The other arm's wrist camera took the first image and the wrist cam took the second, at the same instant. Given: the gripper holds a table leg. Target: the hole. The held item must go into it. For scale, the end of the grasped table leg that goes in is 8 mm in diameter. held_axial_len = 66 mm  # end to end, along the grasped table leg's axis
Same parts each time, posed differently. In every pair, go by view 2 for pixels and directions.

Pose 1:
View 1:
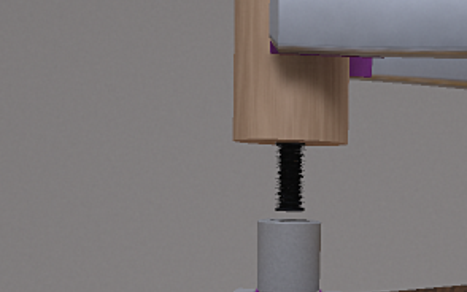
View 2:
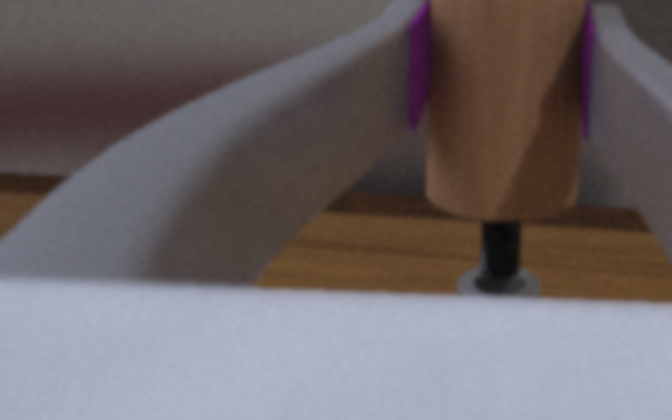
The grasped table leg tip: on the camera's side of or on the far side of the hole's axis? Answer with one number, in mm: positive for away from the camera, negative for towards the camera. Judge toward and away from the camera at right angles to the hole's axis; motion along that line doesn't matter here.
0.0

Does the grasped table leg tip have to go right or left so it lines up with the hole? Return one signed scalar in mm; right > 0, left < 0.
0.0

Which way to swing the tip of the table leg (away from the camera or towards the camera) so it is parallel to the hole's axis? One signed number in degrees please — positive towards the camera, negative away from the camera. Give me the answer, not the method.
0

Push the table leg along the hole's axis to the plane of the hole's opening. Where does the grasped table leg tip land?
x=499, y=282

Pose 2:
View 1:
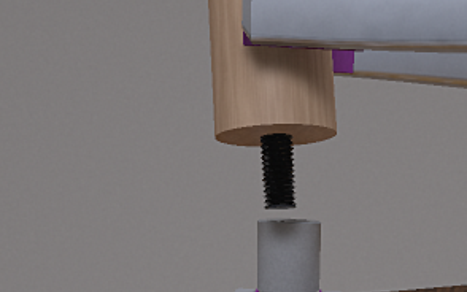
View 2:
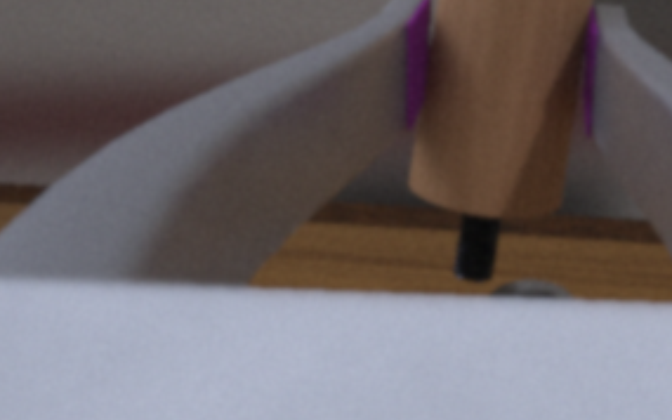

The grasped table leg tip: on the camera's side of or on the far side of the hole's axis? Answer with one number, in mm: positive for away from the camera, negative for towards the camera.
2.4

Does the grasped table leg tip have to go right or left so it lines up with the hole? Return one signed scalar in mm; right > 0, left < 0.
11.2

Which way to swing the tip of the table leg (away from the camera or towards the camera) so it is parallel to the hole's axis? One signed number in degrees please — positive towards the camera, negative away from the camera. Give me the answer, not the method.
-4

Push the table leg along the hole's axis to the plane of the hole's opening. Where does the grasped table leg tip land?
x=472, y=291

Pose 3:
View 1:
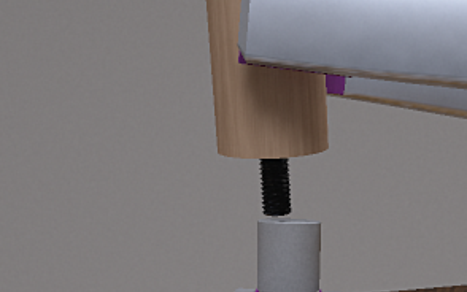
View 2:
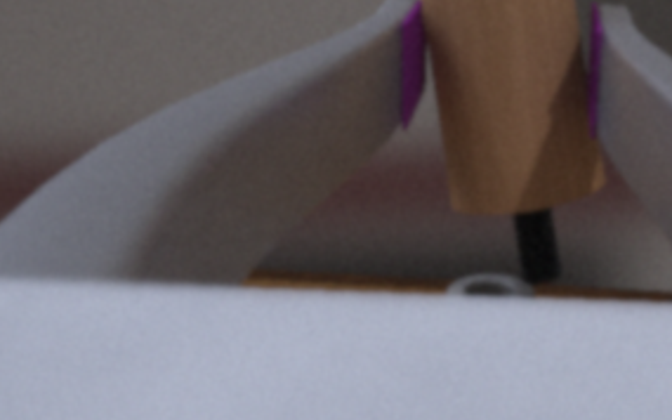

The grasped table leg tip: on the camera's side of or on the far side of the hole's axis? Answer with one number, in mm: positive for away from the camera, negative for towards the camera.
3.3

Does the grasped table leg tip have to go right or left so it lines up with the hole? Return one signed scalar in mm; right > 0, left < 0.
-9.4

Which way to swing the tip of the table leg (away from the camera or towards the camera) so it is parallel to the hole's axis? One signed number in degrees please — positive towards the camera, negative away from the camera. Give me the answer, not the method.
-4

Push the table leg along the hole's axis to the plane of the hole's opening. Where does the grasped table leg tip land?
x=542, y=285
